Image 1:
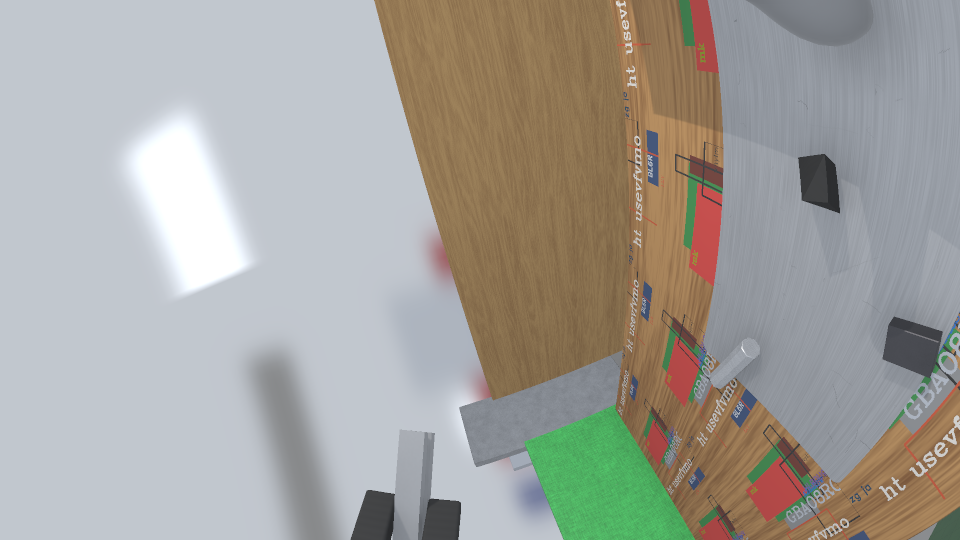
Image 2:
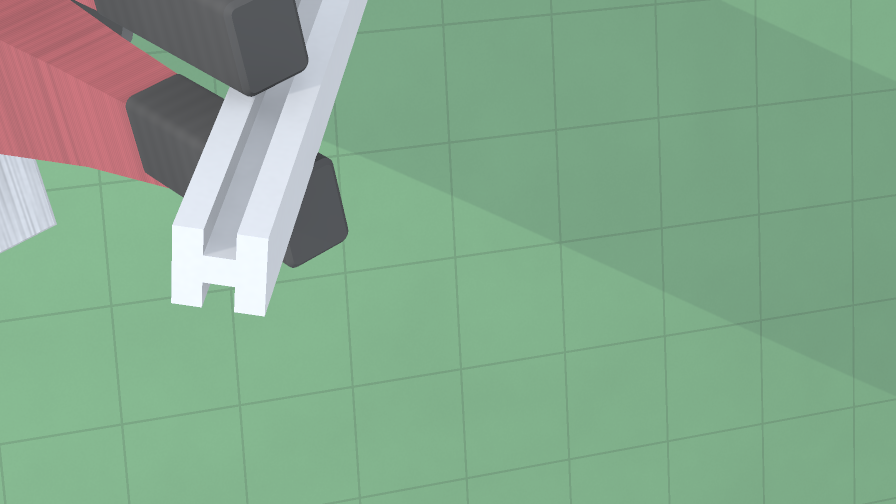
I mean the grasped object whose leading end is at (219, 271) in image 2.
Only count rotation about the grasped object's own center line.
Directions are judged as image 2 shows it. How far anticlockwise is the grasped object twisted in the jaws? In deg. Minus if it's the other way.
-15
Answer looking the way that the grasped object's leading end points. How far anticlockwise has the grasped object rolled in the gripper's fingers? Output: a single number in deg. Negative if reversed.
15
